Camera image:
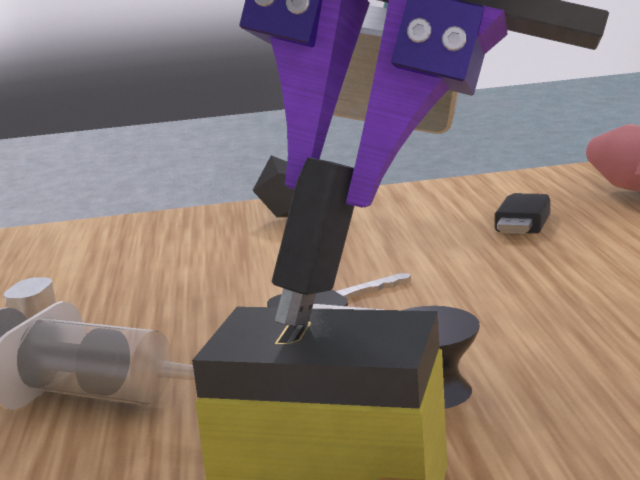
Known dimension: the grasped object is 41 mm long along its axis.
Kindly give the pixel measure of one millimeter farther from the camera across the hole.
1.6

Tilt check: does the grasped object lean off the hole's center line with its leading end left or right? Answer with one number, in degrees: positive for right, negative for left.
-20

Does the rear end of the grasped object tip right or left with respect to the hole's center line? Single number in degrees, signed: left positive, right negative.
-20

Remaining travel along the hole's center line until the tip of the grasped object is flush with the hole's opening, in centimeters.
0.3 cm

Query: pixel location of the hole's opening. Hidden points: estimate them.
(294, 331)

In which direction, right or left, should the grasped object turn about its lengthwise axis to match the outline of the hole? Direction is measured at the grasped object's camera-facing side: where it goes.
right

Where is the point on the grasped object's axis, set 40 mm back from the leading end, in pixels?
(333, 166)

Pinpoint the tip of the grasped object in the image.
(293, 321)

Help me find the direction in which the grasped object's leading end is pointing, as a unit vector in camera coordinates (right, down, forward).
[-0.25, 0.96, 0.11]

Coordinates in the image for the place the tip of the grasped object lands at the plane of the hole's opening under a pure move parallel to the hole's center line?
(294, 331)

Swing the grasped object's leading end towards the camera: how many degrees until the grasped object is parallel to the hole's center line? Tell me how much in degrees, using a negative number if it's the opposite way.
-11

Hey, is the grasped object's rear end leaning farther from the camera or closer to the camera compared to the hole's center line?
farther

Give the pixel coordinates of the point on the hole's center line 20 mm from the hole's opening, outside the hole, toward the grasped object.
(287, 256)

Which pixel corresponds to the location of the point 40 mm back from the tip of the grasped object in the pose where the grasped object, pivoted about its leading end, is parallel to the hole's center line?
(277, 166)
